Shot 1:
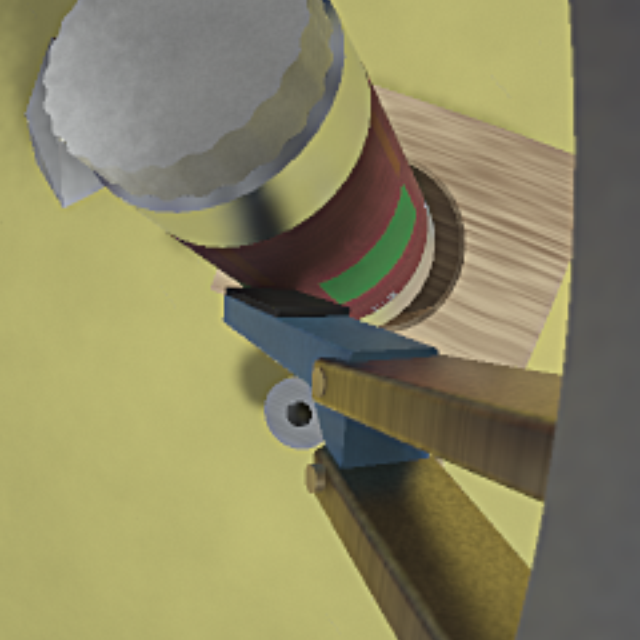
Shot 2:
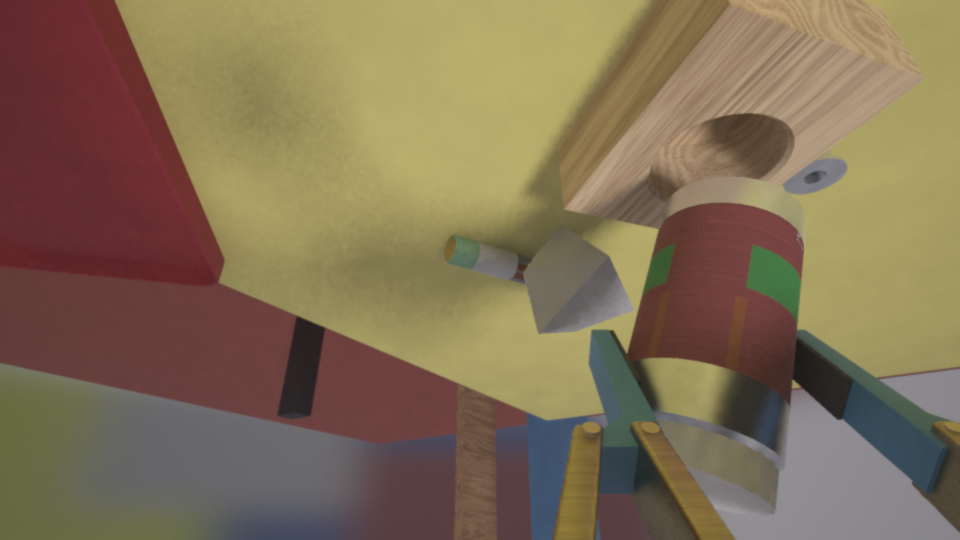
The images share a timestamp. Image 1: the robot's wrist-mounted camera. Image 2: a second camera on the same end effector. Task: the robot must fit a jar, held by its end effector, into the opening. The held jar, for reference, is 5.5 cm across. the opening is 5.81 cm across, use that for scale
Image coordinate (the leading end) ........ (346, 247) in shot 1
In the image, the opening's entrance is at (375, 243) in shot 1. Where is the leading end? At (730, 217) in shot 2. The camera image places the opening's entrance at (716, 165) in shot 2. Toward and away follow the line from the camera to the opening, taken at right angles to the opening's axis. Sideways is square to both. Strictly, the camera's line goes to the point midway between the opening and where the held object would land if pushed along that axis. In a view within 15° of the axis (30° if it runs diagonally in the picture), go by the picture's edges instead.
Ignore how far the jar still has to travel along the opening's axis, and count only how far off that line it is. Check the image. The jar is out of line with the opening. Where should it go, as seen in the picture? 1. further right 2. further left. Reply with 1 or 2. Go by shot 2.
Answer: 1

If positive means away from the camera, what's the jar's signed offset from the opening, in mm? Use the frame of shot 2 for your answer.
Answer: +2.1 mm

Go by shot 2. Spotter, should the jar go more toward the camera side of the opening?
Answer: Yes

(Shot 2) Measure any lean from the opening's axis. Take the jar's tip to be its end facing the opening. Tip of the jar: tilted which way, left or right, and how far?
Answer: 18° to the right

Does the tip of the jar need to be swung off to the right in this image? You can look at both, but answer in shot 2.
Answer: No.

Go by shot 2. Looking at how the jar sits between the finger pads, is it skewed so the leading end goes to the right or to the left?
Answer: Right
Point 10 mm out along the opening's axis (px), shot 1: (367, 244)
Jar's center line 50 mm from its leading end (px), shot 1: (291, 181)
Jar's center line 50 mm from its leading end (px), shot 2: (713, 318)
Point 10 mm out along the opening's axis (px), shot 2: (721, 182)
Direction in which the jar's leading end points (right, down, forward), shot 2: [0.36, -0.83, 0.44]
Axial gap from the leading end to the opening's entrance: 27.4 mm
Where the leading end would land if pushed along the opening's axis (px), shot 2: (716, 168)
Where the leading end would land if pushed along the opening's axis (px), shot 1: (369, 244)
